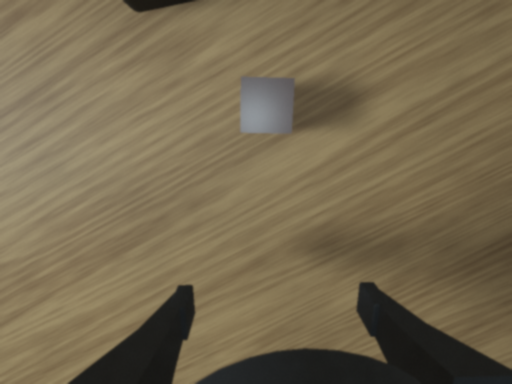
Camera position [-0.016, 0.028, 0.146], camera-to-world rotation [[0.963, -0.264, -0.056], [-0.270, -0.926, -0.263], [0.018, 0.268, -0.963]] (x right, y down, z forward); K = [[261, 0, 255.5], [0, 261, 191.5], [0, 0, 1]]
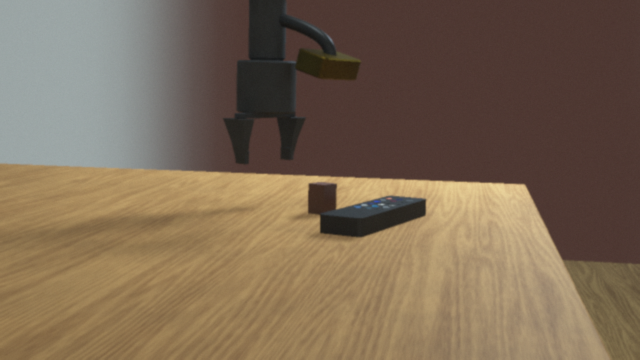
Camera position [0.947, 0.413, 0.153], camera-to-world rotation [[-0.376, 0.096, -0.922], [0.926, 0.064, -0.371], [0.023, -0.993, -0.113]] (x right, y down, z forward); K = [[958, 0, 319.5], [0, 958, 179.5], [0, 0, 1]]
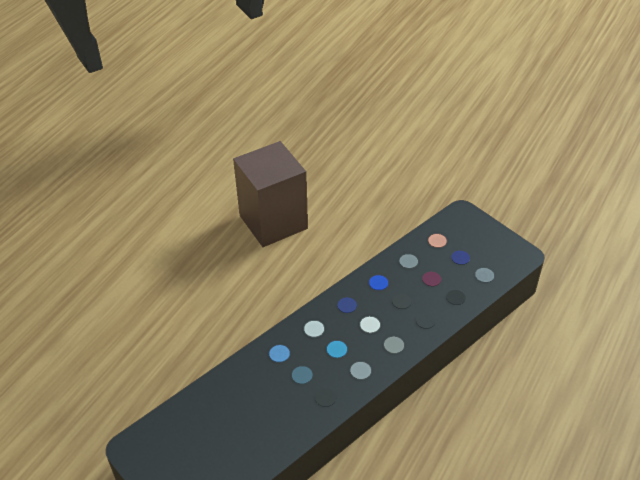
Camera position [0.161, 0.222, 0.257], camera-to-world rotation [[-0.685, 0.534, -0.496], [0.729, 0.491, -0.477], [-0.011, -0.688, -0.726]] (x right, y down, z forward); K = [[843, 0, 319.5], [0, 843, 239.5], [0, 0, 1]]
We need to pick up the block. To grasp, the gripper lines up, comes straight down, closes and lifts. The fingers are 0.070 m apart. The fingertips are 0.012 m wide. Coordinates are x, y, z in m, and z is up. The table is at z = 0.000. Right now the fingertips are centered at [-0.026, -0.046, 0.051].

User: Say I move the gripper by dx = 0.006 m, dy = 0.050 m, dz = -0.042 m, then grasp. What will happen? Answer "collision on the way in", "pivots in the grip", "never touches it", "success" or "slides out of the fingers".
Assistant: never touches it

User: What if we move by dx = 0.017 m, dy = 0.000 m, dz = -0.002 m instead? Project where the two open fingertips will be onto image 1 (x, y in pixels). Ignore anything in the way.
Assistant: [233, 286] and [393, 283]

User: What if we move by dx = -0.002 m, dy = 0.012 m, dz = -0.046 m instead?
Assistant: [201, 230] and [320, 229]

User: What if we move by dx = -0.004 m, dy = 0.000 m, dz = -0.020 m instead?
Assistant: [194, 275] and [333, 273]

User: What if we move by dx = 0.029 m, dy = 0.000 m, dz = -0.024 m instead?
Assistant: [258, 254] and [394, 252]

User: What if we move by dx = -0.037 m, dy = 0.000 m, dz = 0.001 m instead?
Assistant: [112, 321] and [274, 318]

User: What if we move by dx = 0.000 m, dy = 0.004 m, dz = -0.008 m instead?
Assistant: [195, 279] and [348, 277]

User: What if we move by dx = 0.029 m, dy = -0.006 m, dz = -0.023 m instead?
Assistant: [262, 265] and [397, 263]

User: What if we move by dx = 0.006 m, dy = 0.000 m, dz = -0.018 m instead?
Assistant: [214, 271] and [355, 269]
